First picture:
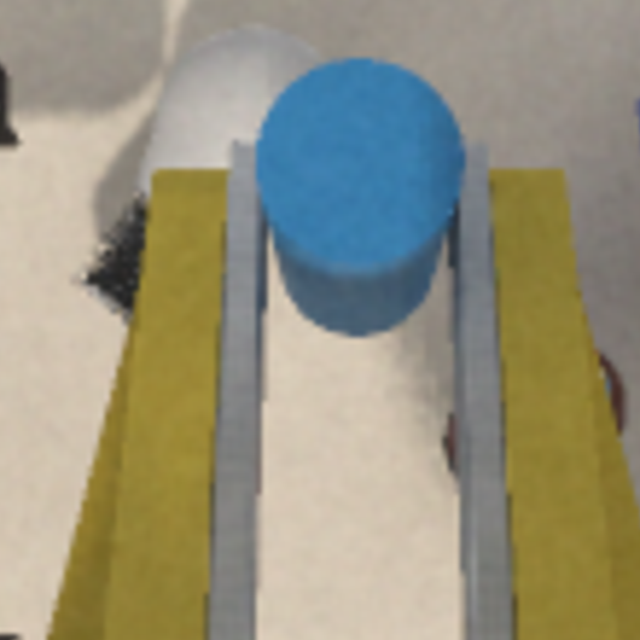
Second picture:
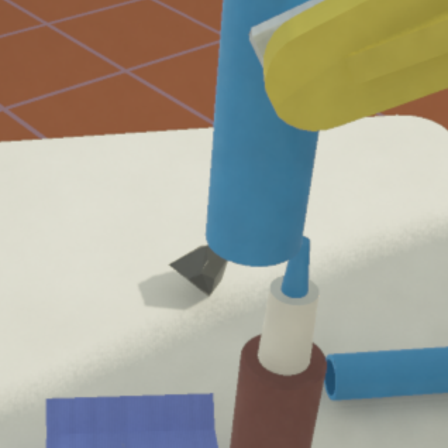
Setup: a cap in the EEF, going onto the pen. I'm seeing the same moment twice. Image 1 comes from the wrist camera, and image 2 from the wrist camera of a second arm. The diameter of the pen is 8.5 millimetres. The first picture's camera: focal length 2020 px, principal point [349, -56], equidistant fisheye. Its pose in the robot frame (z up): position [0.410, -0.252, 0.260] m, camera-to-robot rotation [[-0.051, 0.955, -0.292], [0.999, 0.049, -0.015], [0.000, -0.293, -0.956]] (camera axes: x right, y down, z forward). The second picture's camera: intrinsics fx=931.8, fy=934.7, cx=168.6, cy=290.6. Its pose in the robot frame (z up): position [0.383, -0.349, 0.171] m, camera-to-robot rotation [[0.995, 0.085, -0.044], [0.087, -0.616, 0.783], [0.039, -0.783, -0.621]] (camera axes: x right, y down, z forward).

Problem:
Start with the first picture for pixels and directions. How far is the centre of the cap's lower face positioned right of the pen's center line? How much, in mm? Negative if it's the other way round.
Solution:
-19

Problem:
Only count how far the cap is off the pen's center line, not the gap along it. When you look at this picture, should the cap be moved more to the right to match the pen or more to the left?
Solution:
right

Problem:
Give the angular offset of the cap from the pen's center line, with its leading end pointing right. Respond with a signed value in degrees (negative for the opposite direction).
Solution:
0

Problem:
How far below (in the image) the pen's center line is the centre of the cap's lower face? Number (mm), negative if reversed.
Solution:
-9

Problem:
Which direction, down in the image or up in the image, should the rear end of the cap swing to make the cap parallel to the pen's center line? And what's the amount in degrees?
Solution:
0°
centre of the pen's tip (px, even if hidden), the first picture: [580, 387]
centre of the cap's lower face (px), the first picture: [357, 259]
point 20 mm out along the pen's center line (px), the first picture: [611, 366]
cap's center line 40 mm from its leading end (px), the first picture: [359, 163]
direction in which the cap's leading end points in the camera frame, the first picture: [0.00, 0.29, 0.96]
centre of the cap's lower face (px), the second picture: [253, 239]
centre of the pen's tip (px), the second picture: [302, 240]
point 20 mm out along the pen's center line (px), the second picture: [321, 119]
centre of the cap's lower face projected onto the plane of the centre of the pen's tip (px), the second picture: [244, 317]
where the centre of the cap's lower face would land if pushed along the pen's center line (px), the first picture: [356, 281]
